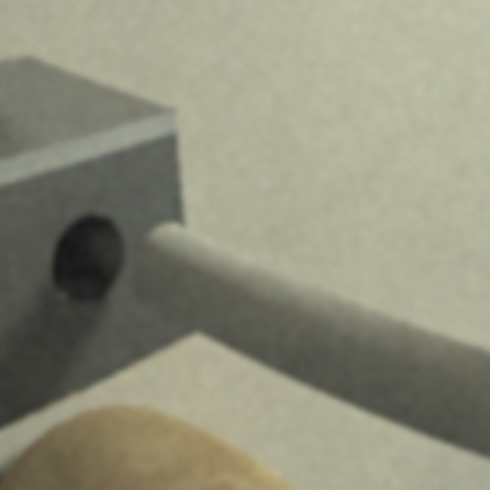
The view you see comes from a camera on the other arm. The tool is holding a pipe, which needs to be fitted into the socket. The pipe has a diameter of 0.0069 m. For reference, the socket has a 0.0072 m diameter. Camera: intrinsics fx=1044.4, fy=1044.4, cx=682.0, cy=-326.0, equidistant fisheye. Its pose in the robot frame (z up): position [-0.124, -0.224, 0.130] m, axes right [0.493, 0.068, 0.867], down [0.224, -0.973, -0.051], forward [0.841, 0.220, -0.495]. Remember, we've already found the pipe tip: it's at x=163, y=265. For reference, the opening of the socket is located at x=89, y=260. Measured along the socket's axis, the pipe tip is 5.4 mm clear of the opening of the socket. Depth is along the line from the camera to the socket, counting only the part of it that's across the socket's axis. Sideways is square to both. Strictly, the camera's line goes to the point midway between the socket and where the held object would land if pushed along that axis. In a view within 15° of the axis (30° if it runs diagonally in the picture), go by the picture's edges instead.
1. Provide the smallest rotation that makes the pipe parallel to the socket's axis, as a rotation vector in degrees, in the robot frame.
[-3, -1, 1]
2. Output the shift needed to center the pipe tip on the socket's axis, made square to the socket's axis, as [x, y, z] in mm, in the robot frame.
[-2.7, -0.9, 0.5]
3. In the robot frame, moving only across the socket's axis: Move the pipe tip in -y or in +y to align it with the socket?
-y
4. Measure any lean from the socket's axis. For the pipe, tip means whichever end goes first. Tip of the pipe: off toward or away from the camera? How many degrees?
Toward, 3°
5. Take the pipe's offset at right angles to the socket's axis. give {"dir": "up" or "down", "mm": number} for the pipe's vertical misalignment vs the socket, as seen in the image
{"dir": "up", "mm": 2.1}
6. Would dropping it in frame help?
Yes
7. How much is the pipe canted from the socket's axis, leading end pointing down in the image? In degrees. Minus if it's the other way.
-2
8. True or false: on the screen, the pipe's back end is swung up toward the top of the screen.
False
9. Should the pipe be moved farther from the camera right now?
No
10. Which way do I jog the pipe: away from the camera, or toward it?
toward
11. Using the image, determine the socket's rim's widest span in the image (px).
89 px
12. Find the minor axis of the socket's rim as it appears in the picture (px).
68 px
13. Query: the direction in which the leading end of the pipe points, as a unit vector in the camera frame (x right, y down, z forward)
[-0.95, -0.06, 0.32]
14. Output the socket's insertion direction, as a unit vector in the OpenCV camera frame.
[-0.95, 0.01, 0.32]
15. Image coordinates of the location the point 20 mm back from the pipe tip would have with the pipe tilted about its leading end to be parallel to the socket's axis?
x=384, y=352
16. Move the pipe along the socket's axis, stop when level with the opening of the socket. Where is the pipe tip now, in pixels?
x=115, y=243
